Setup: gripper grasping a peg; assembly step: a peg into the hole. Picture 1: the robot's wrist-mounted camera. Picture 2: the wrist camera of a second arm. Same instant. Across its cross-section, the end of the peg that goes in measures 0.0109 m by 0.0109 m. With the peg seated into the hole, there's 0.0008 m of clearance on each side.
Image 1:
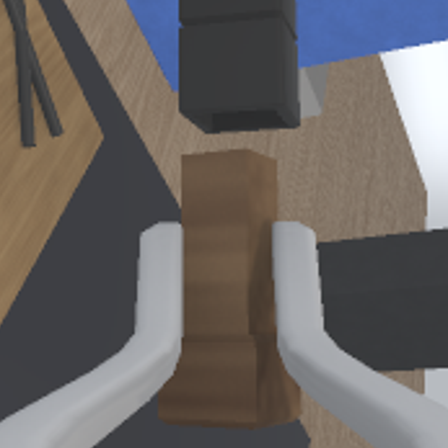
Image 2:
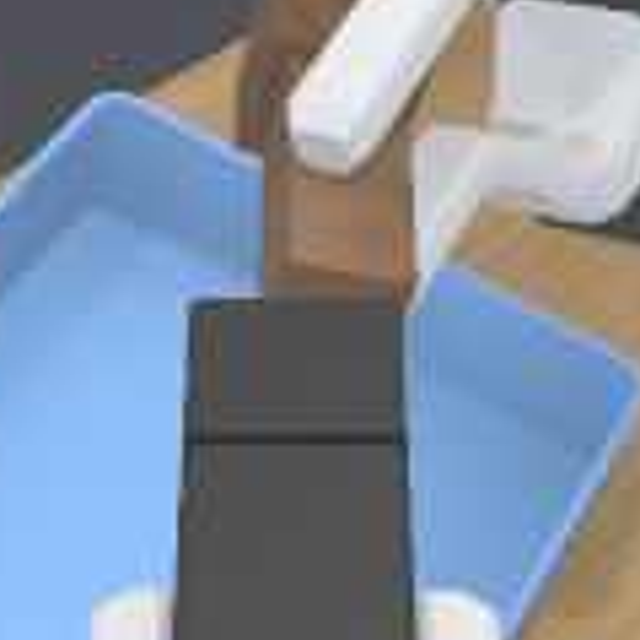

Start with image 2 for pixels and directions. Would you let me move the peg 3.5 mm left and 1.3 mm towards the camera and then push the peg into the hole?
Not yet. Twist the peg 14.0 deg clockwise, as seen from its back end. Then make that move, and slide it straight in.

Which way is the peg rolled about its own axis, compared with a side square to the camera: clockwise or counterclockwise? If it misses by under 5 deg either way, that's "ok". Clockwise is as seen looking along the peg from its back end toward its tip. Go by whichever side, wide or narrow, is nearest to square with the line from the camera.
counterclockwise

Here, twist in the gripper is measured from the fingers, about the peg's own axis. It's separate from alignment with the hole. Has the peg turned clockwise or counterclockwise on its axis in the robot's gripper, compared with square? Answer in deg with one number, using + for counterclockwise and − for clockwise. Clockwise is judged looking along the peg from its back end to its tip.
+27.1
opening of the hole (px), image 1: [241, 120]
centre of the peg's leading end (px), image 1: [230, 157]
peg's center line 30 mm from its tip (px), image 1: [230, 360]
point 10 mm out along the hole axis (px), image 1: [243, 183]
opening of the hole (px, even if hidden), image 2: [294, 367]
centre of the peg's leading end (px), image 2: [336, 319]
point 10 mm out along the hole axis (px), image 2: [294, 277]
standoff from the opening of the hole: 6.5 mm
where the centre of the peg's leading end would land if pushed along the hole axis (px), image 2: [337, 377]
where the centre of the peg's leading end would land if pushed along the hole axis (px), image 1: [229, 116]
